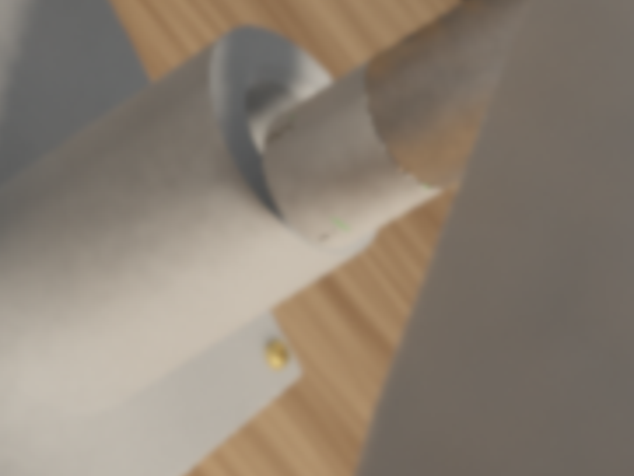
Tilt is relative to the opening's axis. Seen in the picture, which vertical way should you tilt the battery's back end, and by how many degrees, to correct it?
Up, 2°

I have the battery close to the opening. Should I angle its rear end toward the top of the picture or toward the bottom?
Top

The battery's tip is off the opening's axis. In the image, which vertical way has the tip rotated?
Up

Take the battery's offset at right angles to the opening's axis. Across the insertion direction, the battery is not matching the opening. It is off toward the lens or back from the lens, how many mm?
Toward the lens, 15.3 mm.

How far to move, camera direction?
15.3 mm away from the camera.

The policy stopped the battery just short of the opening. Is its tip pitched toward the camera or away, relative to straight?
Its tip is pitched away from the camera.

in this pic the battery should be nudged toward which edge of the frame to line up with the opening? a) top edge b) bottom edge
a

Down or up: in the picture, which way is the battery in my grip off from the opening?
down
